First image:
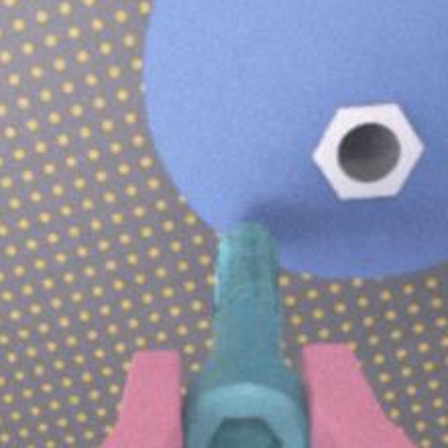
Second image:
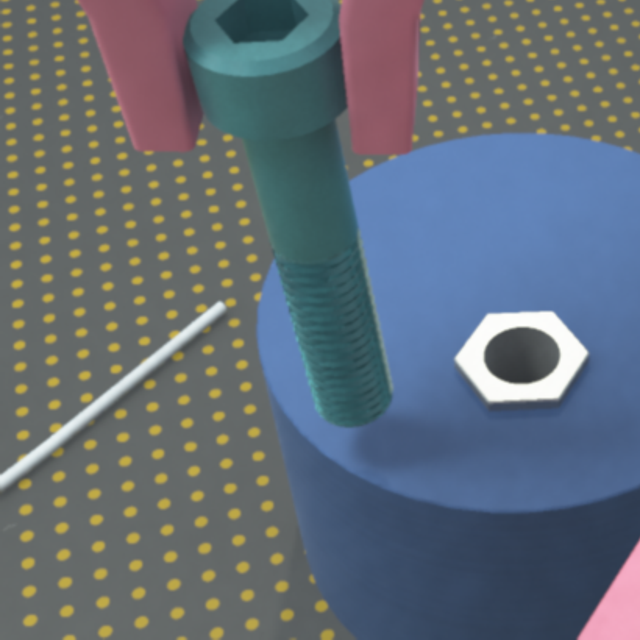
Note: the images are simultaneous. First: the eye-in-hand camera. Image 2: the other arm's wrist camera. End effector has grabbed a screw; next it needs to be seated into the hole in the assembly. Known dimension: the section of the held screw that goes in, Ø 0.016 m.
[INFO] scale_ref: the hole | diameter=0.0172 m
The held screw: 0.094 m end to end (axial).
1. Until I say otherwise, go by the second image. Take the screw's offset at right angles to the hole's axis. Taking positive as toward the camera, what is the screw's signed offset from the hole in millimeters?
+17.4 mm
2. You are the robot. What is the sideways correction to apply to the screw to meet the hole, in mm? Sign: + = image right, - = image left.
+35.5 mm
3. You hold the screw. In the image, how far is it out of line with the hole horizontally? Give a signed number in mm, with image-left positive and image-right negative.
+35.5 mm
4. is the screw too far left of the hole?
yes
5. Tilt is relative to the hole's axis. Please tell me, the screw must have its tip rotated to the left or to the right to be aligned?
To the left.
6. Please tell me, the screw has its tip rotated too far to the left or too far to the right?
Too far to the right.
